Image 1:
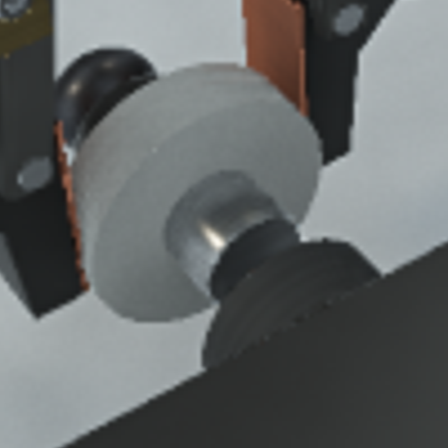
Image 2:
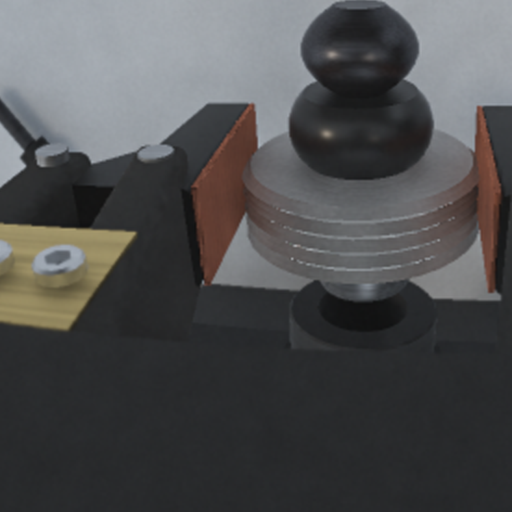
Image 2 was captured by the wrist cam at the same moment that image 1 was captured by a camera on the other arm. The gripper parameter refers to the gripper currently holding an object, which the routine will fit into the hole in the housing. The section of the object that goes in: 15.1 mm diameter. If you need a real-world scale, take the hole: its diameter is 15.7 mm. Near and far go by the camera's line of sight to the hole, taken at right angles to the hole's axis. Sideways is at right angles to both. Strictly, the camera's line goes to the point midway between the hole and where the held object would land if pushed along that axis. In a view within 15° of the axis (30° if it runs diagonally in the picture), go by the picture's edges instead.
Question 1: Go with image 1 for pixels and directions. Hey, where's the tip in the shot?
(255,262)

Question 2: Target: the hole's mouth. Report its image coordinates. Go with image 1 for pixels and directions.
(286,317)

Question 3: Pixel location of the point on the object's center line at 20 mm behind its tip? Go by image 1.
(174,175)

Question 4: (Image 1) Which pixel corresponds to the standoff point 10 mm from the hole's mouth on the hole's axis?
(246,271)

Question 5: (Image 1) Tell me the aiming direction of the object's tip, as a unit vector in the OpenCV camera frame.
[0.59, 0.53, -0.60]

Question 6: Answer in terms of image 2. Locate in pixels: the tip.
(364,277)

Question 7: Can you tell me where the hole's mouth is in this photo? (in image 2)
(363,306)

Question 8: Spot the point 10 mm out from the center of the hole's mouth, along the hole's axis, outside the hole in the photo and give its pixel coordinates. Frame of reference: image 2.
(364,256)

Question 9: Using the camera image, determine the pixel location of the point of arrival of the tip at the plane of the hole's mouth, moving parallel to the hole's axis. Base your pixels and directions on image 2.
(364,316)

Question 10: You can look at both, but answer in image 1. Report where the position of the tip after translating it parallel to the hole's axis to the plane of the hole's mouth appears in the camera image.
(287,299)

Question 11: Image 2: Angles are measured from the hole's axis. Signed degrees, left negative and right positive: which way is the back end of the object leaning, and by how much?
-2°

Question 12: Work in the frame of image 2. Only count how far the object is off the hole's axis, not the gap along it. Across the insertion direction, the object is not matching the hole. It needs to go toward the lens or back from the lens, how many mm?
Back from the lens, 3.3 mm.

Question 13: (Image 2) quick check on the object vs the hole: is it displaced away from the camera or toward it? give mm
toward the camera, 3.3 mm

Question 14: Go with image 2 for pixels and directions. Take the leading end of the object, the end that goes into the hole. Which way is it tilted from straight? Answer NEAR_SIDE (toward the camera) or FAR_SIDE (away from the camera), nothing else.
FAR_SIDE

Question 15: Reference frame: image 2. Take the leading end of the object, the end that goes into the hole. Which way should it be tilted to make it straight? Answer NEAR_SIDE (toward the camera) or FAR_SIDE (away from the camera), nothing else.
NEAR_SIDE

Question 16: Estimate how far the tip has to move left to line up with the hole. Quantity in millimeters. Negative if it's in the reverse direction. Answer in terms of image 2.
0.2

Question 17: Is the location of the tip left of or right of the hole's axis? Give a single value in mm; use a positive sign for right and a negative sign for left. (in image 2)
0.2

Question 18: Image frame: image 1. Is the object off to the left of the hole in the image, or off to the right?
It's off to the right.

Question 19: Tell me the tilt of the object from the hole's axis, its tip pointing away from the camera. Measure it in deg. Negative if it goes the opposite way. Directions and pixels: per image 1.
3
